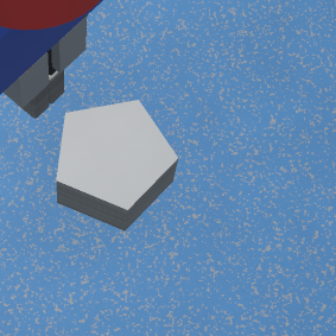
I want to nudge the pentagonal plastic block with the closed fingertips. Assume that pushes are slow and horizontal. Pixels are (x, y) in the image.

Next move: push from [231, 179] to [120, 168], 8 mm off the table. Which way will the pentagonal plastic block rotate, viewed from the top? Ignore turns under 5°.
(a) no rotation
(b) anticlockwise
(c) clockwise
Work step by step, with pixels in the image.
In the image, it goes mostly left.
The center of mass is at [112, 163]. Projected to the push's height, it's at [111, 167].
The push's line passes through the center of mass.
Pushing left, through the center of mass, slides it with almost no turn.
Answer: a
